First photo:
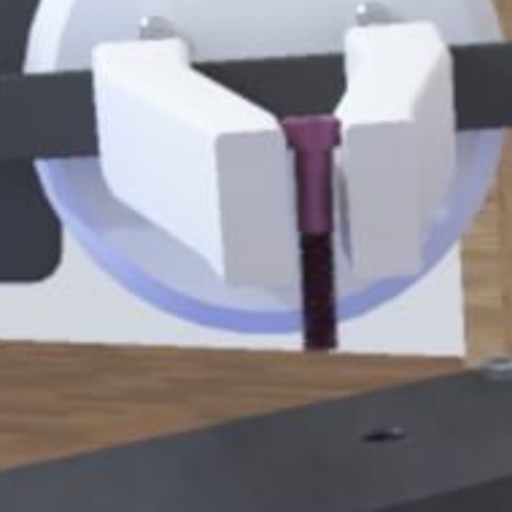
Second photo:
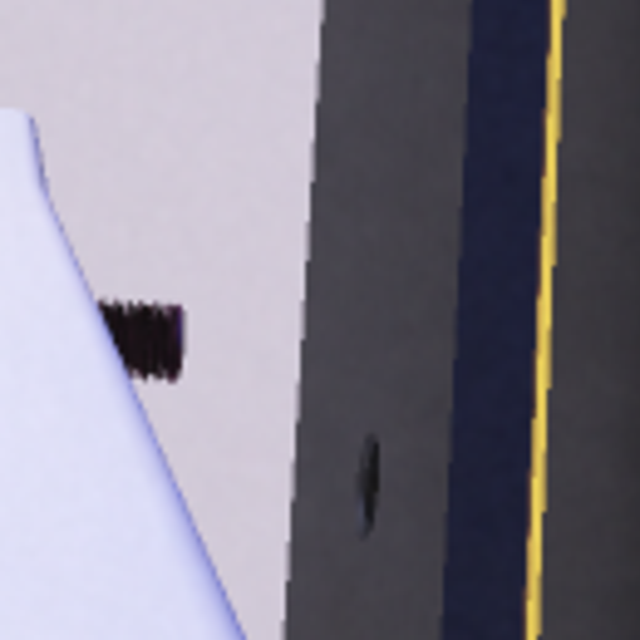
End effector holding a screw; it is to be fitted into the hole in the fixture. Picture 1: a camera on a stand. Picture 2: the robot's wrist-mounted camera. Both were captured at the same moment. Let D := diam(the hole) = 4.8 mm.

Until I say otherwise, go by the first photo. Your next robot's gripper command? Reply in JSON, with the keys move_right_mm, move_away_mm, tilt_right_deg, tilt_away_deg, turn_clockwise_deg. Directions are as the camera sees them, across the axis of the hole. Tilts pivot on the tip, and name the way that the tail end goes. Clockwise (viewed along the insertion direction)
{"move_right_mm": 5.7, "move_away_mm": 1.8, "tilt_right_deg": -1, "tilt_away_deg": -2, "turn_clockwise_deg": 0}

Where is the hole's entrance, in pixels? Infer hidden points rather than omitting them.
(381, 434)

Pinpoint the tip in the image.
(320, 348)

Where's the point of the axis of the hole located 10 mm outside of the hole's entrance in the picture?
(376, 339)

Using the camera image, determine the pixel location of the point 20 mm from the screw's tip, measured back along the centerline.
(312, 150)

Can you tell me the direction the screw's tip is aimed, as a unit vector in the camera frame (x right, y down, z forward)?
[0.04, 0.99, 0.17]

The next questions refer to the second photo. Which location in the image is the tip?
(179, 343)

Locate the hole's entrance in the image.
(367, 486)

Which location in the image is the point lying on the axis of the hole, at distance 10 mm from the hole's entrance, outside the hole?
(161, 466)

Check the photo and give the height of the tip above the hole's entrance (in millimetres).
10 mm

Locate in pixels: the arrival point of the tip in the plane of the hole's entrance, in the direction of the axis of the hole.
(380, 363)

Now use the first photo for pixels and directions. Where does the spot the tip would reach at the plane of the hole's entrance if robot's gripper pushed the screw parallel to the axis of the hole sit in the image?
(326, 442)
